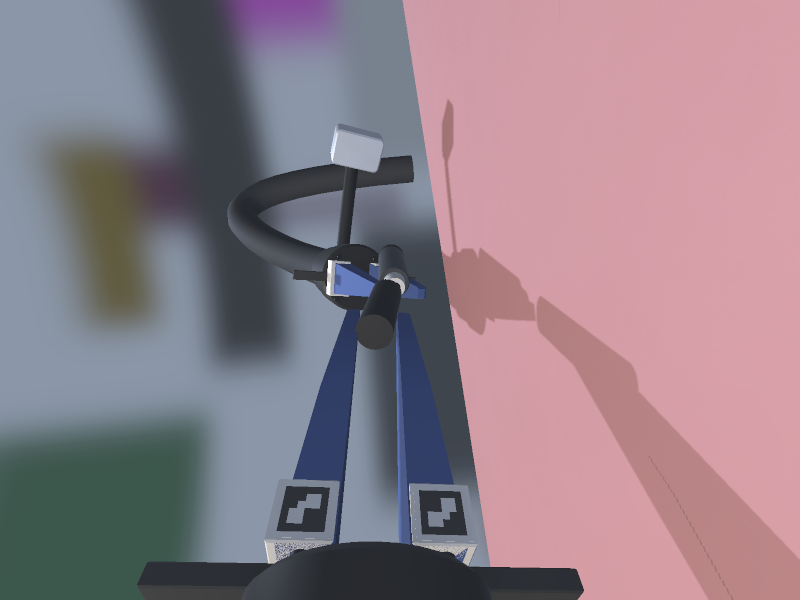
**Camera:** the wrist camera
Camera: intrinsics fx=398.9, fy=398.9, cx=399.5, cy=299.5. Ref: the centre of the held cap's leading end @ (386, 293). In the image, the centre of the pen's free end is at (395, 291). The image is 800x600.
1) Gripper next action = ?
Swing the held cap's rear end 7° right, pivoting on its leading end. Move the held cap 5.2 mm right and 1.4 mm away from the camera. Then slide it straight on.
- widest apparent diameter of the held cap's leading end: 30 px
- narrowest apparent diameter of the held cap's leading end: 28 px
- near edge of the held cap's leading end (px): (385, 279)
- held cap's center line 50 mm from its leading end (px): (376, 325)
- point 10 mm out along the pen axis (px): (395, 296)
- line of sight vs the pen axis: 19°
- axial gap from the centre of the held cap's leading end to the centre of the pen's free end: 6.8 mm
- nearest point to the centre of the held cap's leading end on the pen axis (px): (395, 294)
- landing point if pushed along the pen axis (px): (386, 289)
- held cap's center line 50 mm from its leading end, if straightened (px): (388, 327)
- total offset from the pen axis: 5.4 mm
